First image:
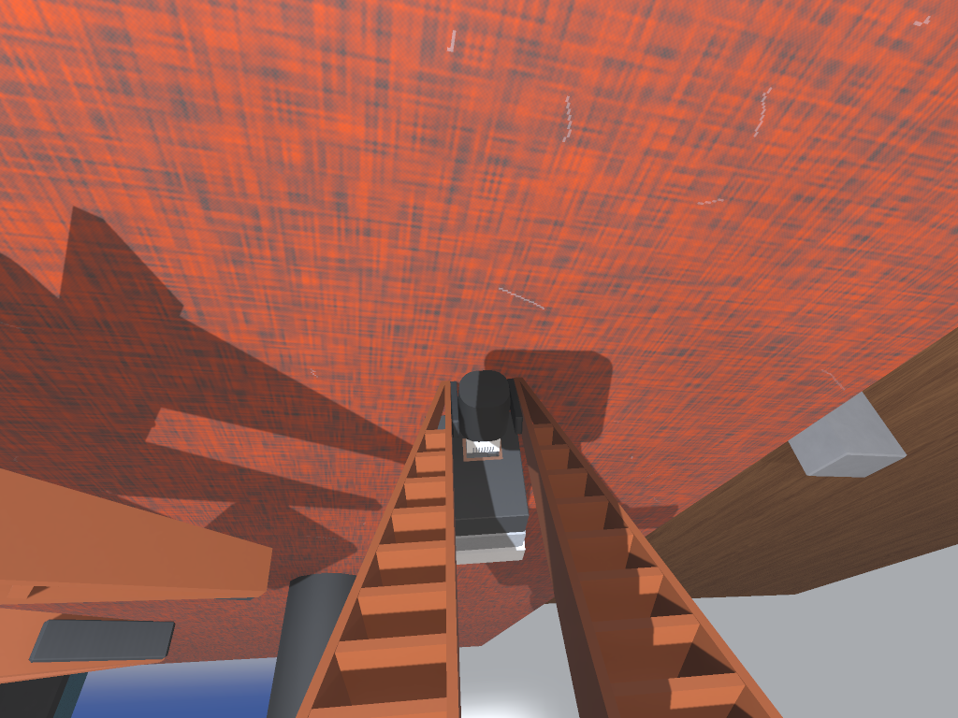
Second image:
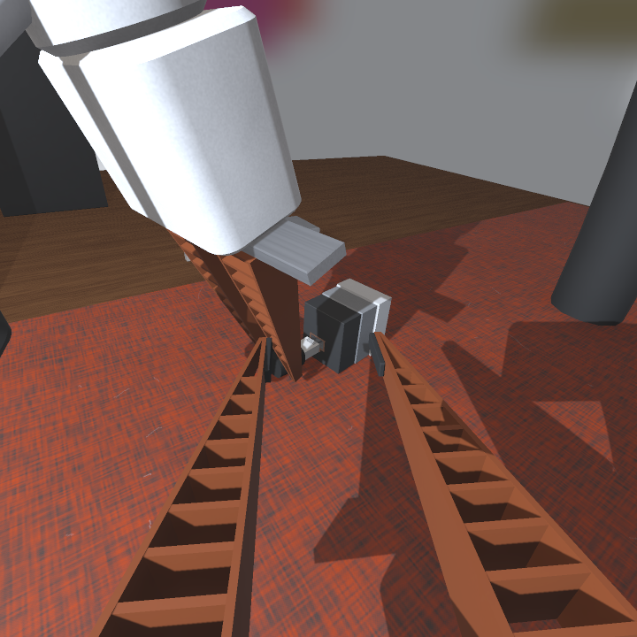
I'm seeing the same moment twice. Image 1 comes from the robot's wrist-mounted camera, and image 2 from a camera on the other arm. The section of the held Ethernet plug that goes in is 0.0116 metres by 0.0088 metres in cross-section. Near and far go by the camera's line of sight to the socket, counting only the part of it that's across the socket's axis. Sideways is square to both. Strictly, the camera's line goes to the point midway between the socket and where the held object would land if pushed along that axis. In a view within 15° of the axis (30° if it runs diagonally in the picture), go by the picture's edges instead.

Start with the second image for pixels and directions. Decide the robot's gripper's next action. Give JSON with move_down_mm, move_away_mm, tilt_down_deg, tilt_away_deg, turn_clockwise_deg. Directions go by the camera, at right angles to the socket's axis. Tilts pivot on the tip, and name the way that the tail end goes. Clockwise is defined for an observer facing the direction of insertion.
{"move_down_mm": 0.0, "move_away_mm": 0.0, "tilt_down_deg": 0, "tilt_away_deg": 0, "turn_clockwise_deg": 0}
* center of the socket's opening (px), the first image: (482, 448)
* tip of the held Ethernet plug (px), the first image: (482, 444)
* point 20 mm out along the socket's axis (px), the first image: (483, 420)
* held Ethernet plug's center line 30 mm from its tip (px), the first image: (483, 398)
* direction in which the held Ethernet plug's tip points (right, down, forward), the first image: [-0.01, 0.62, 0.78]
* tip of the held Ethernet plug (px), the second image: (313, 344)
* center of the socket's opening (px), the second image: (316, 341)
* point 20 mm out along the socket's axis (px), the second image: (295, 353)
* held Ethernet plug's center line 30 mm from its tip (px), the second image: (279, 363)
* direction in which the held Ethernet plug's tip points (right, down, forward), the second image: [0.69, -0.35, 0.63]
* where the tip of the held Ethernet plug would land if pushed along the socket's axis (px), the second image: (317, 341)
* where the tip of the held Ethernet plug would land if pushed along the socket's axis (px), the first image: (482, 448)
